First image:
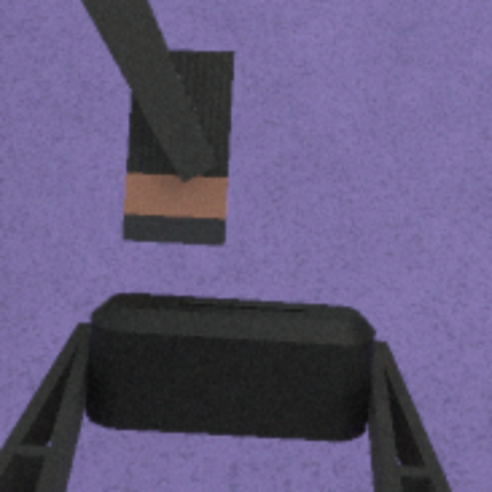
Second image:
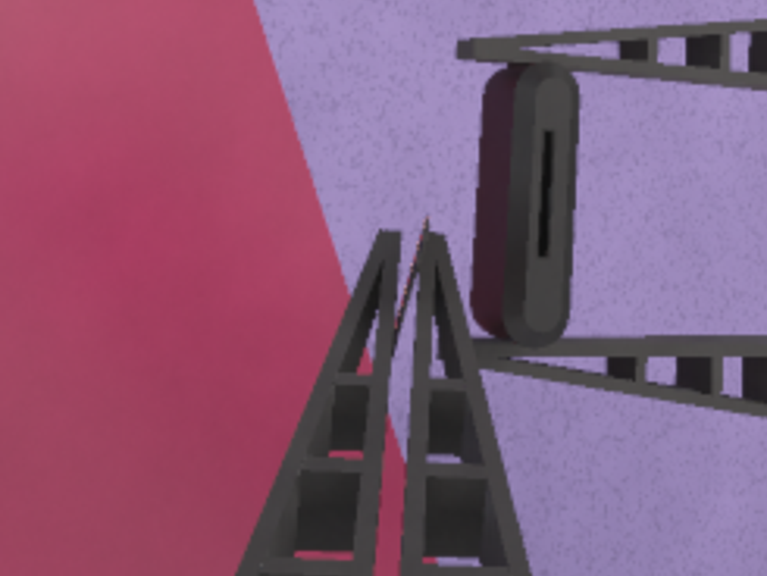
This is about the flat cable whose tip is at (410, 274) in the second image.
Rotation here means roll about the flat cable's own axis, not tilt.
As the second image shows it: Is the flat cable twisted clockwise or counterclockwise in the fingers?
clockwise
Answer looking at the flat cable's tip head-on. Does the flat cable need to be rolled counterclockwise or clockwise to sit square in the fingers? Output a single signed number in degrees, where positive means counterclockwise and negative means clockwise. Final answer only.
-12
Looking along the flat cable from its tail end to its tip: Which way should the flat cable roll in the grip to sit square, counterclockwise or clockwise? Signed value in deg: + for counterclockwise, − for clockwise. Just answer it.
12
